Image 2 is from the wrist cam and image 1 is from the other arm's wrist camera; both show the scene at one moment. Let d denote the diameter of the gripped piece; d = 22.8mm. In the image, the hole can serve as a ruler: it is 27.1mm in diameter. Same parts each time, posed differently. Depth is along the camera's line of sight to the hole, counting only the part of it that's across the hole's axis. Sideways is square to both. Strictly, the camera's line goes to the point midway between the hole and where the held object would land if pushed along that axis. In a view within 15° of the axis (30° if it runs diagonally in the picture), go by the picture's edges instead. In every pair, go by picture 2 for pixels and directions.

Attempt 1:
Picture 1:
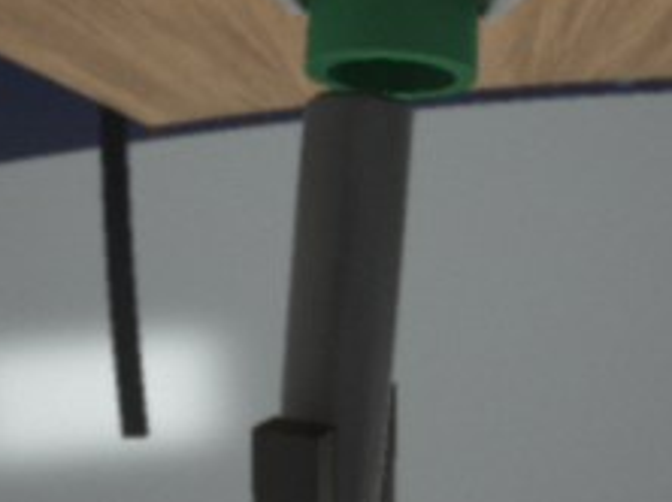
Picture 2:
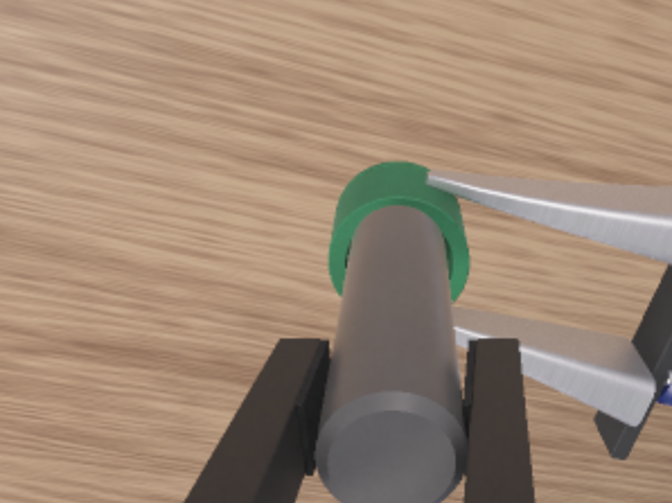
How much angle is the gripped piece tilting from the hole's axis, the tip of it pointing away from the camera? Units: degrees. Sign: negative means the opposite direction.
2
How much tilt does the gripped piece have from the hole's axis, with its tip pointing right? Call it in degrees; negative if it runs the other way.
1
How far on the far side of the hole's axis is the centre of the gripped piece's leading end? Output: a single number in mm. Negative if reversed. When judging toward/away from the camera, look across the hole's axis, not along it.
-6

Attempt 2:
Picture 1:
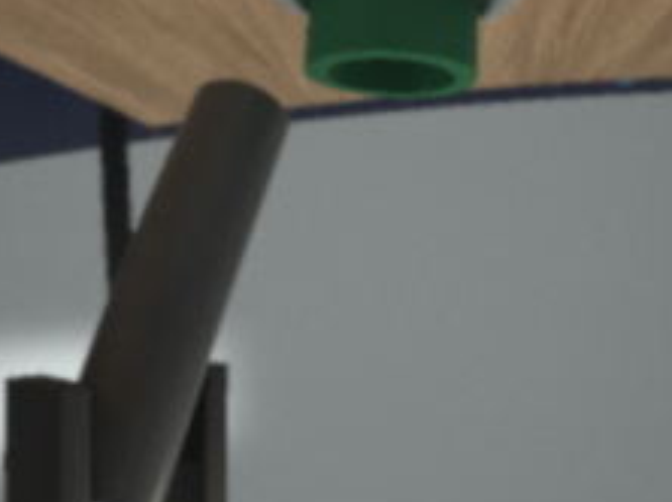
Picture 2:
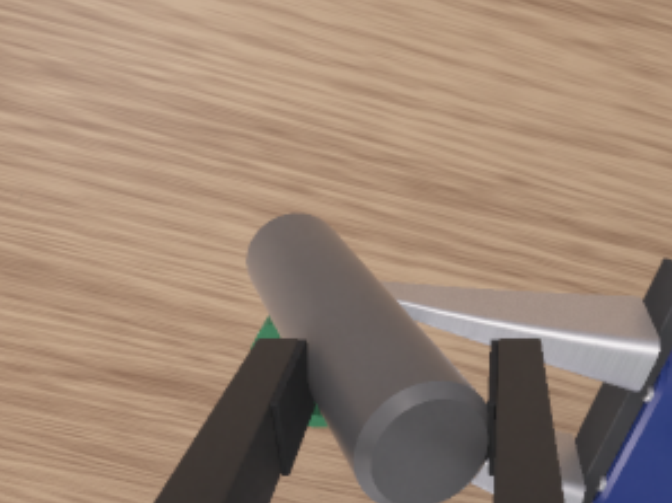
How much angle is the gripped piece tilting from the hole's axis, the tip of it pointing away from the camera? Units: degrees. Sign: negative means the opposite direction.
15
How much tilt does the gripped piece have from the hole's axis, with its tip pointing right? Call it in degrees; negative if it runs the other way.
-22
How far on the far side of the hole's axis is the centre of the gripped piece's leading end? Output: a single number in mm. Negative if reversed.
-30
